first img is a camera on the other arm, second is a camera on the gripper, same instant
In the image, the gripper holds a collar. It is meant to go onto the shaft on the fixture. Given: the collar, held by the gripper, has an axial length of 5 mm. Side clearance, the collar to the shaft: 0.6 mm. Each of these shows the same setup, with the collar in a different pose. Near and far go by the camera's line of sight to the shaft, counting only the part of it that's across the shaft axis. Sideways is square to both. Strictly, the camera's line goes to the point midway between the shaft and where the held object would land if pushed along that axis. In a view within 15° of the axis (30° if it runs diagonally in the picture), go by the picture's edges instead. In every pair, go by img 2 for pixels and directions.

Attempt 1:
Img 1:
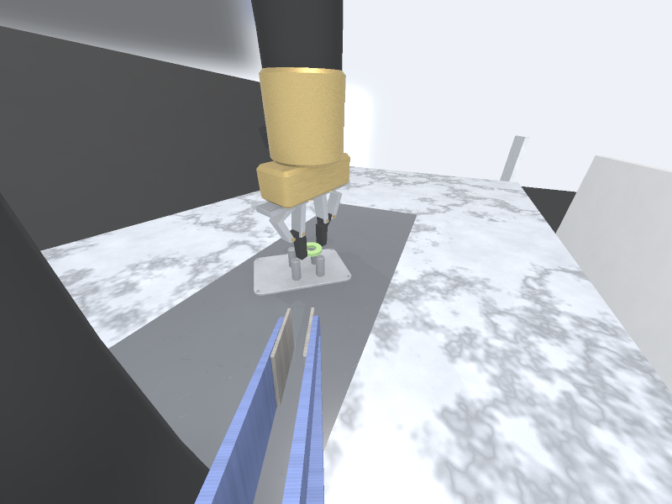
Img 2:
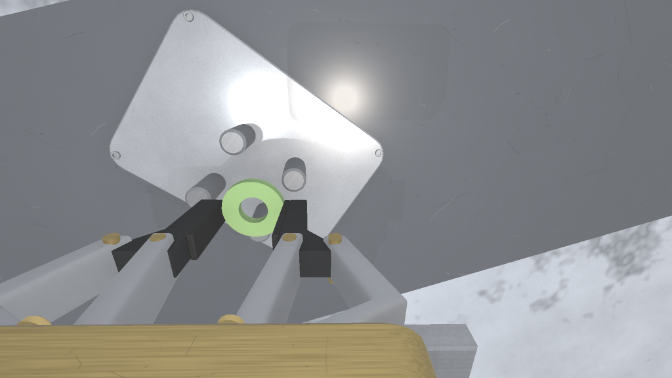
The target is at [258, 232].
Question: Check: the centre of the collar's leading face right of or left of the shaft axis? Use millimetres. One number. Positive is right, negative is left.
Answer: -5.8

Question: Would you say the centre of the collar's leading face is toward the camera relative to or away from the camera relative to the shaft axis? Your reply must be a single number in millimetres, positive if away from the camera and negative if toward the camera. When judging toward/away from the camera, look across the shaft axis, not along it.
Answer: -14.3

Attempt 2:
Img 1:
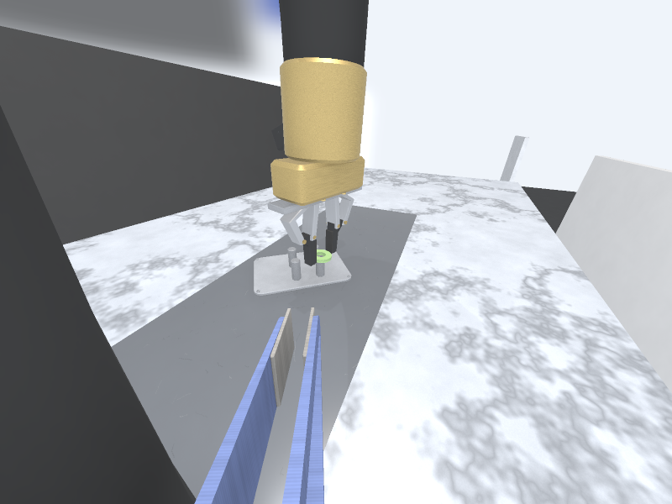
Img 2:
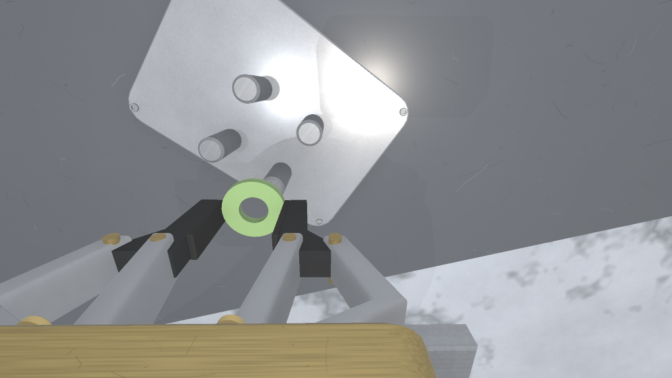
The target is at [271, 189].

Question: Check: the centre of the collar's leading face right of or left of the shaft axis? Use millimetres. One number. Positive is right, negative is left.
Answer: -2.4

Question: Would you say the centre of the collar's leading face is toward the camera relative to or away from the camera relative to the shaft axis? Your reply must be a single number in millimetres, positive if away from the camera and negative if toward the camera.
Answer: 9.6

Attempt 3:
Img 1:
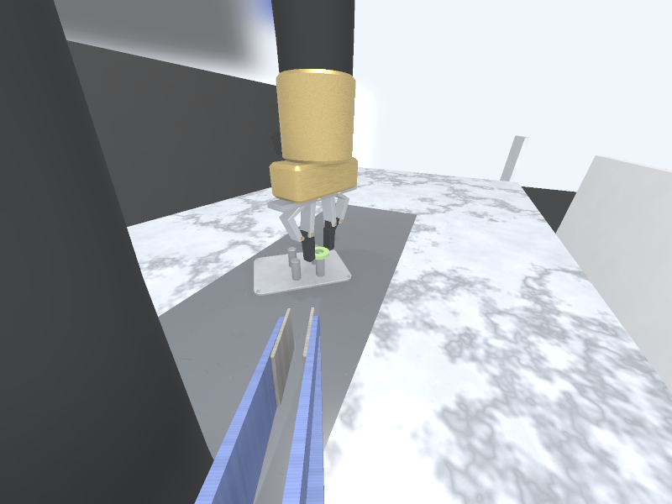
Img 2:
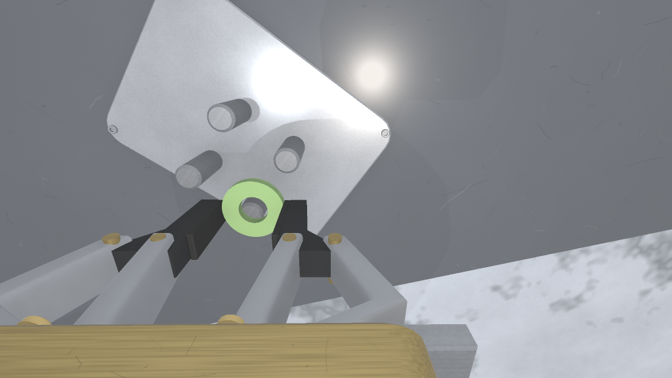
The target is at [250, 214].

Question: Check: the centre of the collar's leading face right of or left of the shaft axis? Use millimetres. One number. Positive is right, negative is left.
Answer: 0.0

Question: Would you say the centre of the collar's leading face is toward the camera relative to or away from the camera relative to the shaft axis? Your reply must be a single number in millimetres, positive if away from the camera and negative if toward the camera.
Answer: -5.4
